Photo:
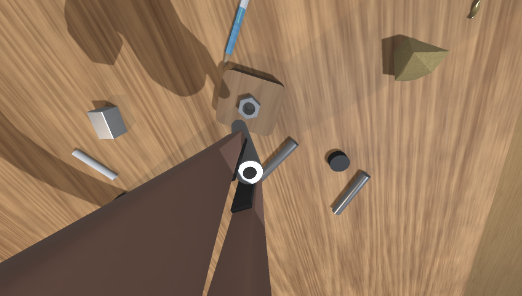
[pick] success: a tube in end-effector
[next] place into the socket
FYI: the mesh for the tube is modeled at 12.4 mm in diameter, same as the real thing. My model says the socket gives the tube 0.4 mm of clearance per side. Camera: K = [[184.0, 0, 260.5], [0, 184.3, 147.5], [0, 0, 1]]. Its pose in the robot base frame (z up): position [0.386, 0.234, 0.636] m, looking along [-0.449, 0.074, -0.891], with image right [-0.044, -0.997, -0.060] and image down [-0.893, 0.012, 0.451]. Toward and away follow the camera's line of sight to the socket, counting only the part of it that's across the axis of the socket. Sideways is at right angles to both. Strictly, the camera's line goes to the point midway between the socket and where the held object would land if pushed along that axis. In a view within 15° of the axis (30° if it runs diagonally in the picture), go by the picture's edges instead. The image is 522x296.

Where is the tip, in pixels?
(238, 127)

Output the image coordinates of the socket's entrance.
(248, 108)

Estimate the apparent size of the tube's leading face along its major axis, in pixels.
15

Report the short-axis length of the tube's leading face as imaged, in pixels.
15

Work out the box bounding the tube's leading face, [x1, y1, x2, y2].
[231, 119, 246, 134]

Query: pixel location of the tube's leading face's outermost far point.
(236, 133)

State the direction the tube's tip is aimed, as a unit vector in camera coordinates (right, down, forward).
[-0.17, -0.38, 0.91]

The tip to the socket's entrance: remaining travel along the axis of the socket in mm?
Can't tell exactly from this far: about 28 to 48 mm. A closer look would settle it.

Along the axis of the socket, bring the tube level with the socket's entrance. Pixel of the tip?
(246, 111)

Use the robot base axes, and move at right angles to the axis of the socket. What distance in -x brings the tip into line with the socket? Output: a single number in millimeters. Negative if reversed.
-3

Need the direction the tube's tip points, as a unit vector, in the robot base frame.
[-0.06, 0.24, -0.97]

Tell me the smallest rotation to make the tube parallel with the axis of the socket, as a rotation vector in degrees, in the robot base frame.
[-14, -4, 0]

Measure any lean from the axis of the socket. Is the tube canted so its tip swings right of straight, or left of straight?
Left

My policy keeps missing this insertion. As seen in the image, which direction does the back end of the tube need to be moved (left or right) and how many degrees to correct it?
Left, 10.1 degrees

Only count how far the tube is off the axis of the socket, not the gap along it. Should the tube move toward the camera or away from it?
toward

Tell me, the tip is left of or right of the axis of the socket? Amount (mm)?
1 mm left

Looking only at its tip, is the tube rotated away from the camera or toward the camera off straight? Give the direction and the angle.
Away from the camera, 10.0°
